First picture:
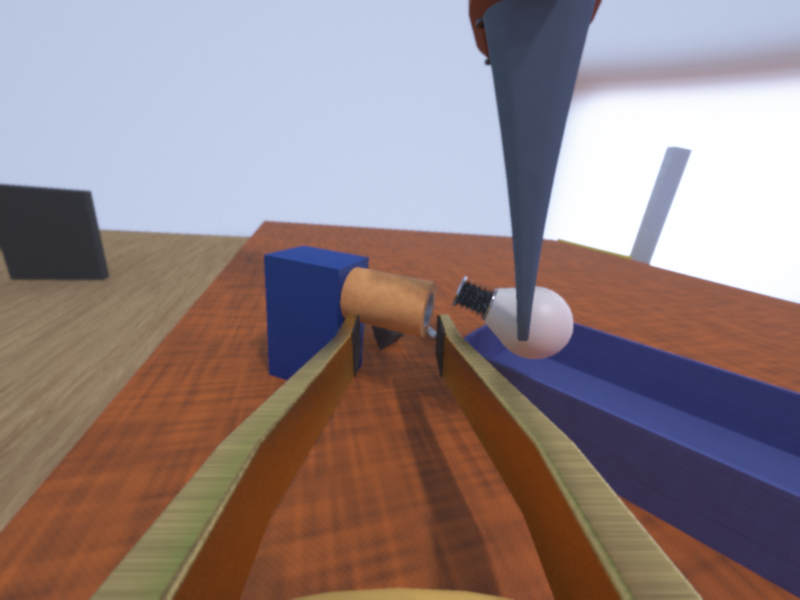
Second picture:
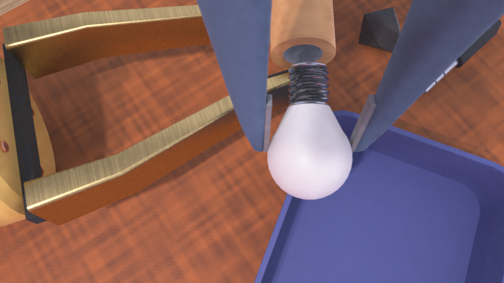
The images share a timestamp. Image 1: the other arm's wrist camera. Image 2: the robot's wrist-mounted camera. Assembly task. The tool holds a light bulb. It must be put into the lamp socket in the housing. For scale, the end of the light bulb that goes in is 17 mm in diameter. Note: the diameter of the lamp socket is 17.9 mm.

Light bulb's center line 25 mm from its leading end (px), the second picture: (308, 126)
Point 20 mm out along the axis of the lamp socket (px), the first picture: (467, 318)
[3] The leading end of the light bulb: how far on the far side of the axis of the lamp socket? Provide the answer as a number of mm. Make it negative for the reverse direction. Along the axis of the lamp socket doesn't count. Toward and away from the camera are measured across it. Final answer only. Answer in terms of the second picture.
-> -12.8
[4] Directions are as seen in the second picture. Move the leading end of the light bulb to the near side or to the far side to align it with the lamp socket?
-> Far side
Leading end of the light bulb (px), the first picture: (458, 291)
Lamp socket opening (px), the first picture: (428, 309)
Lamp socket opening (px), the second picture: (302, 54)
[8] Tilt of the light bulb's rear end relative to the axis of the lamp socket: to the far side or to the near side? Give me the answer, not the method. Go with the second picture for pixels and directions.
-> Far side
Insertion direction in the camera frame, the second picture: [0.00, -0.95, 0.31]
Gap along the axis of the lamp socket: 13.2 mm
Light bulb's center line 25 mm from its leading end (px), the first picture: (506, 311)
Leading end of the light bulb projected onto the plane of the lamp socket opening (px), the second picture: (307, 39)
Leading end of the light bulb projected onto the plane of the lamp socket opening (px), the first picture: (432, 286)
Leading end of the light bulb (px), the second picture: (308, 67)
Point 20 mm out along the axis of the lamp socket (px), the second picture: (304, 95)
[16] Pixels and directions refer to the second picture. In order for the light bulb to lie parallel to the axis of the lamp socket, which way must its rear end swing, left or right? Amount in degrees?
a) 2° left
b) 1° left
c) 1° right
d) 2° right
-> d
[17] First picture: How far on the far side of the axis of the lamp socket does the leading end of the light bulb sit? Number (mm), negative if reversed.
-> -4.1
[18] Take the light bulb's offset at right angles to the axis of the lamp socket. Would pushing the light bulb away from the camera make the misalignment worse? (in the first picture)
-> No
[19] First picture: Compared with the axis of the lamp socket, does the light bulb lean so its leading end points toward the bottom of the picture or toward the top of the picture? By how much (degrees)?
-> 12° up
